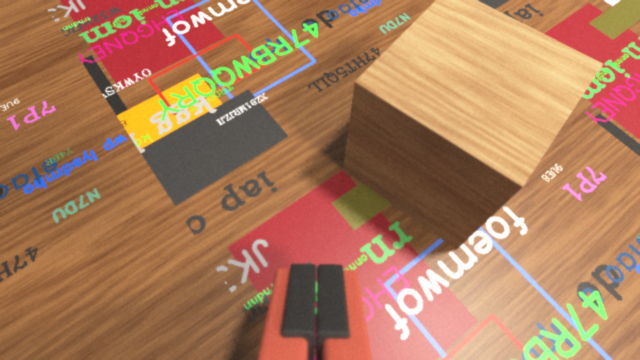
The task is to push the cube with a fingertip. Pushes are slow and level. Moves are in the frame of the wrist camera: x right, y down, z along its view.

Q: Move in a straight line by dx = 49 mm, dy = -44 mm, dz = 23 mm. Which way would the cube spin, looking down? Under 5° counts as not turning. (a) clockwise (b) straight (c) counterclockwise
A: c

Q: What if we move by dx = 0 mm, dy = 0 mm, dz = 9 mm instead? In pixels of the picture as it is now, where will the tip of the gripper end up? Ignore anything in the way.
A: [316, 282]
